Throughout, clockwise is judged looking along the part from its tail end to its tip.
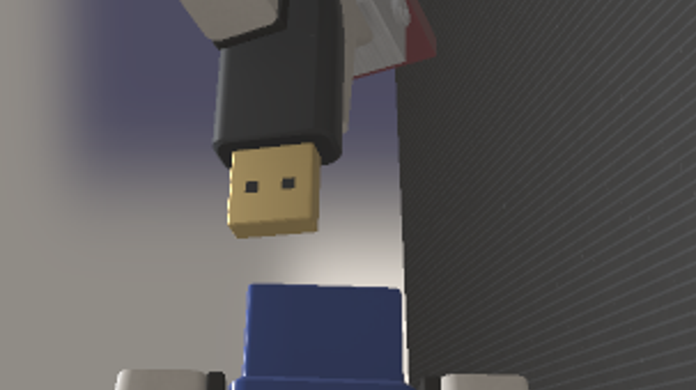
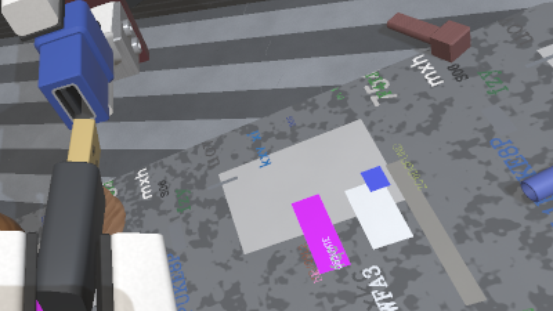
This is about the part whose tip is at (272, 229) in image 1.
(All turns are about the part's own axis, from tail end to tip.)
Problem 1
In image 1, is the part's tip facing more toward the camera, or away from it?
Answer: toward
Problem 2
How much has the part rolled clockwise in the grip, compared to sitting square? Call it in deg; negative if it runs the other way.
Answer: -11
